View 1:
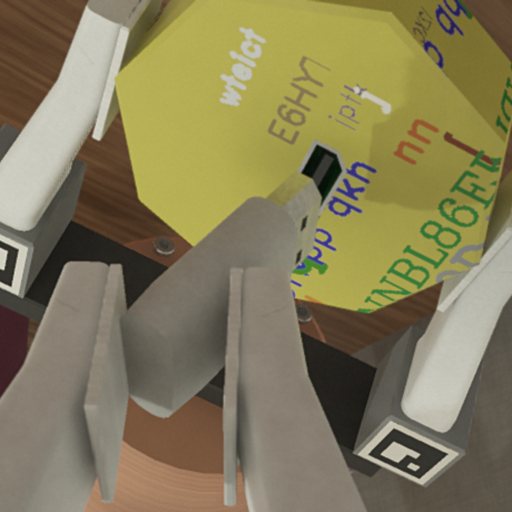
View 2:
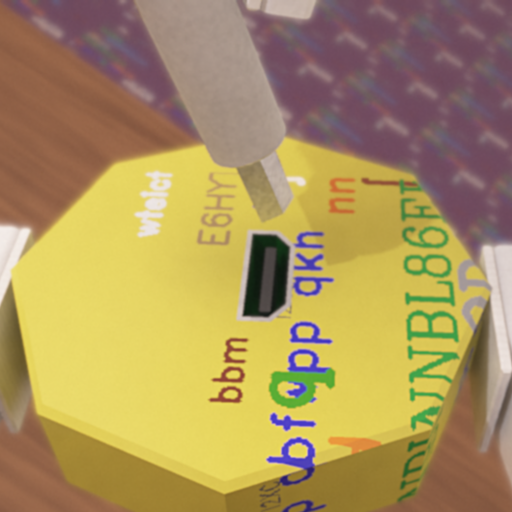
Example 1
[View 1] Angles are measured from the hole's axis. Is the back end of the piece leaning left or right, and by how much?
Left, 18°
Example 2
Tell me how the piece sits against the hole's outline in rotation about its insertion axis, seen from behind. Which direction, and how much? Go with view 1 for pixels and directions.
Counterclockwise, 17 degrees
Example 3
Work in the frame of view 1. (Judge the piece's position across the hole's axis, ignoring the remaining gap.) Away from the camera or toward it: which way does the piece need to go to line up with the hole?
away
